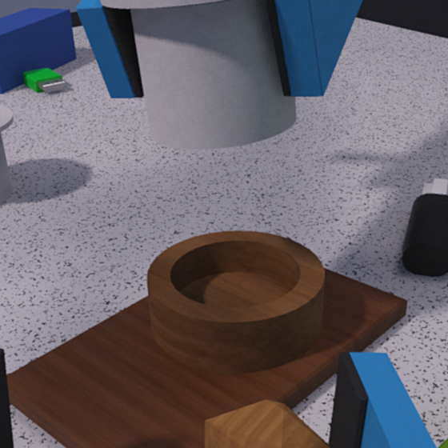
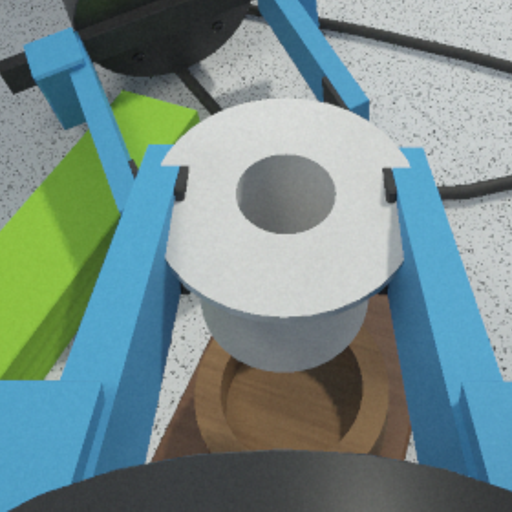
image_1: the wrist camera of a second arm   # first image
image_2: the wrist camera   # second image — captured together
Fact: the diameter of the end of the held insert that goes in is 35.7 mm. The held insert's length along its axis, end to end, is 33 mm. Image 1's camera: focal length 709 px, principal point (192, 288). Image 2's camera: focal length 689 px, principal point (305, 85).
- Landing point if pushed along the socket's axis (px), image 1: (227, 273)
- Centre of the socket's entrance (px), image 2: (291, 385)

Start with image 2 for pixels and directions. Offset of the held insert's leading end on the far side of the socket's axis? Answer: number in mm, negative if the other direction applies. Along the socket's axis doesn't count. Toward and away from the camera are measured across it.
2

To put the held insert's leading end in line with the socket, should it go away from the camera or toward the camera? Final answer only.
Toward
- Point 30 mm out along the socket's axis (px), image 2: (282, 326)
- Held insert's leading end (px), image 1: (222, 124)
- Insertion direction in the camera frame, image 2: [0.06, 0.73, 0.68]
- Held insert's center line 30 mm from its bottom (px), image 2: (285, 203)

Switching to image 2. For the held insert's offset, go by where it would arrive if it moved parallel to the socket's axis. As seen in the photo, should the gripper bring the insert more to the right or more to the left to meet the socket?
It should bring it more to the left.

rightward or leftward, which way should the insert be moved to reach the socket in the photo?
leftward
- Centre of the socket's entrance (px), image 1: (234, 271)

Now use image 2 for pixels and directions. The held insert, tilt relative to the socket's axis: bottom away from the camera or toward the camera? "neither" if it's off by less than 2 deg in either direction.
neither
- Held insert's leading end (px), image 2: (284, 289)
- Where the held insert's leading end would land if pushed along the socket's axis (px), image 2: (297, 377)
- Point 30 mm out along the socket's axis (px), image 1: (232, 170)

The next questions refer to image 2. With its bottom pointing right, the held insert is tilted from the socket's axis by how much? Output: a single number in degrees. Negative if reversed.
-5

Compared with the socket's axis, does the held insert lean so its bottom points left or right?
Left
